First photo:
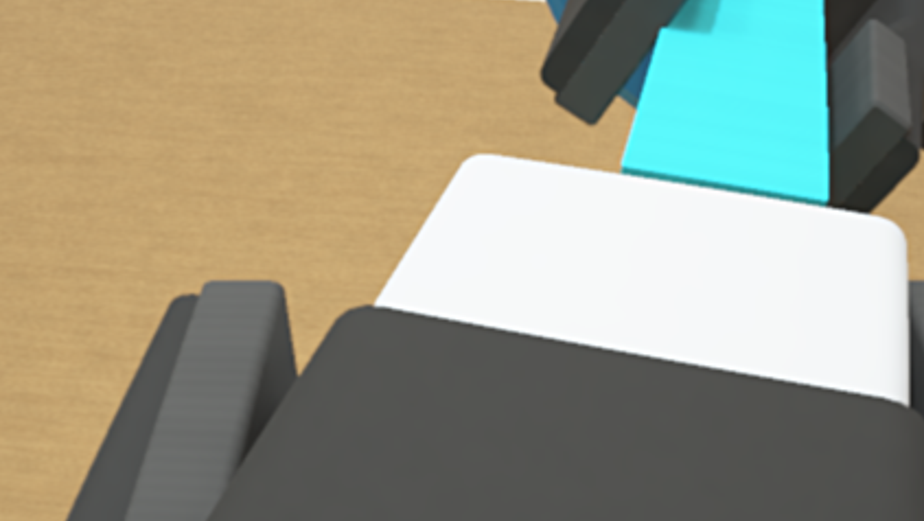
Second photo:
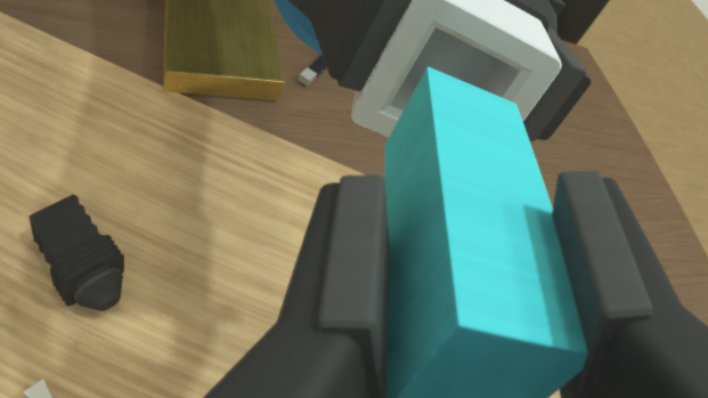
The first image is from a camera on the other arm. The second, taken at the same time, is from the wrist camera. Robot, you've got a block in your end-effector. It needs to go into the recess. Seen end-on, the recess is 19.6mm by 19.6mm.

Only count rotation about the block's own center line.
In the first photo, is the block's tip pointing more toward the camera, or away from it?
toward
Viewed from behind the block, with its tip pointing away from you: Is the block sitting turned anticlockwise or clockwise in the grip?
clockwise
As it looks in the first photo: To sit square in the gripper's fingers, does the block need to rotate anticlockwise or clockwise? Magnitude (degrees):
26.9° clockwise
